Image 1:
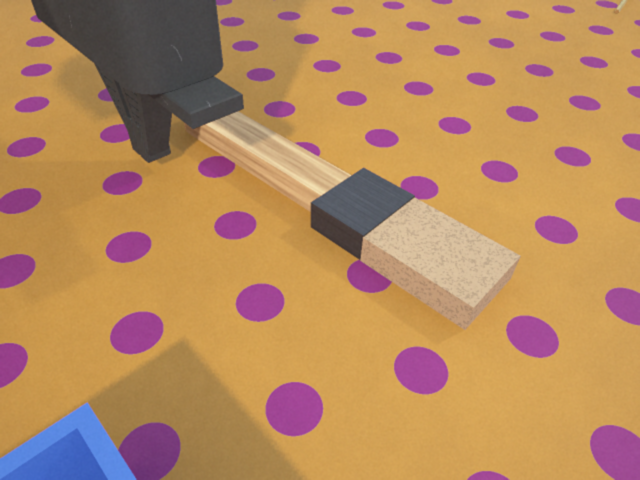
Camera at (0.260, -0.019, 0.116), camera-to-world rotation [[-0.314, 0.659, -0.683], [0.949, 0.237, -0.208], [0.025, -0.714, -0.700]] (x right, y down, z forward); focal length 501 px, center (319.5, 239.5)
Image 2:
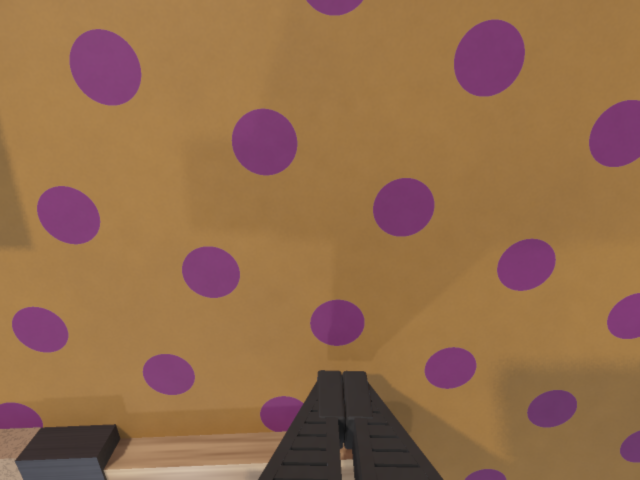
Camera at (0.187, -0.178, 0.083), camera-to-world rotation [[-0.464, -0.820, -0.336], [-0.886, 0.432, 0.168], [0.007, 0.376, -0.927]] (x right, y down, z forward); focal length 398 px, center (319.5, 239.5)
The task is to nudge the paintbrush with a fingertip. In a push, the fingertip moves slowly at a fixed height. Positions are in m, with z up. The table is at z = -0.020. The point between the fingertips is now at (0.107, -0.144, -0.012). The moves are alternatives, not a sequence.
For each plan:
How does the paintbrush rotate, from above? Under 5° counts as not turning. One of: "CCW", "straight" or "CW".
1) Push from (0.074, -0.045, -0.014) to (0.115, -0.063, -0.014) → CW
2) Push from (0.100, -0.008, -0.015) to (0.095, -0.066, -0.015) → straight
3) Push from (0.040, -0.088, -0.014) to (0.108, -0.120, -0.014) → CCW
